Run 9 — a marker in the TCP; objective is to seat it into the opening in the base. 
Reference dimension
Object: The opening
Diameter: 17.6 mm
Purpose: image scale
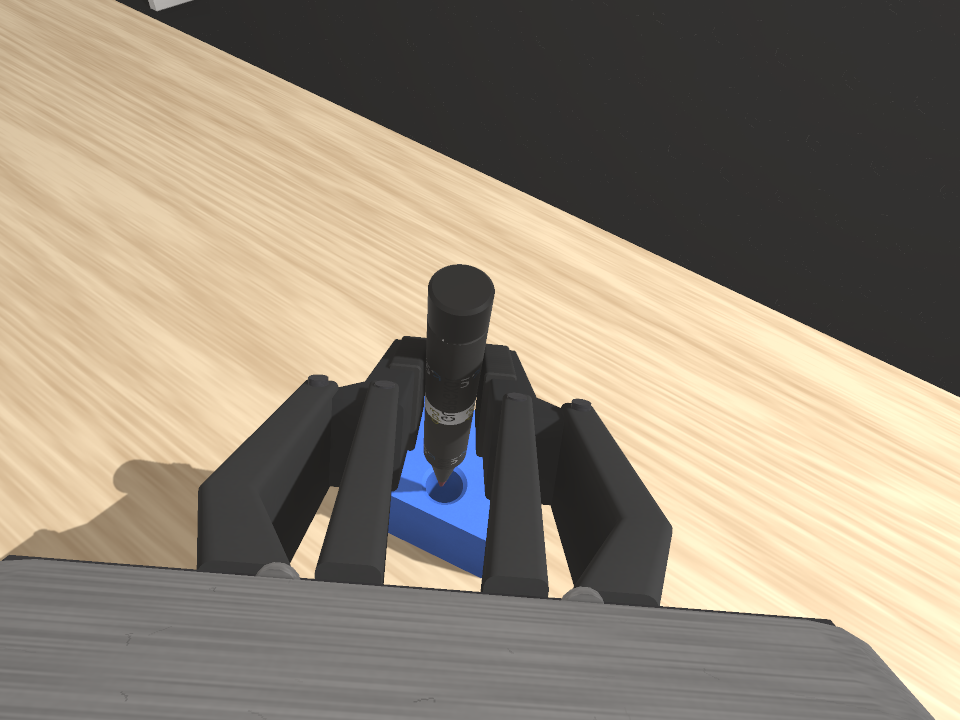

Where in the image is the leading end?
(441,484)
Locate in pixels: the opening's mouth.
(444,483)
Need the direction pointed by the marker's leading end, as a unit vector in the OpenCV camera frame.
[-0.09, 0.55, 0.83]
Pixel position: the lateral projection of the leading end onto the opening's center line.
(445,476)
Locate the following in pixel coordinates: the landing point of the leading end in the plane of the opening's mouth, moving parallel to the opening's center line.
(440,492)
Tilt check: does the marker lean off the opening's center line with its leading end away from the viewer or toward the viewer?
away
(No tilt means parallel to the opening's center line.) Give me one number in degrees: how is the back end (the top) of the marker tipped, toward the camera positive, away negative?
+6°
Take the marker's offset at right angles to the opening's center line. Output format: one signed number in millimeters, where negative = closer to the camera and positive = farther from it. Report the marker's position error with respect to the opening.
-4.5
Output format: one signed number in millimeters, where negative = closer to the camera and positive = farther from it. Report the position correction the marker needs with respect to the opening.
4.5
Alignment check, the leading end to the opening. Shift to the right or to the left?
right
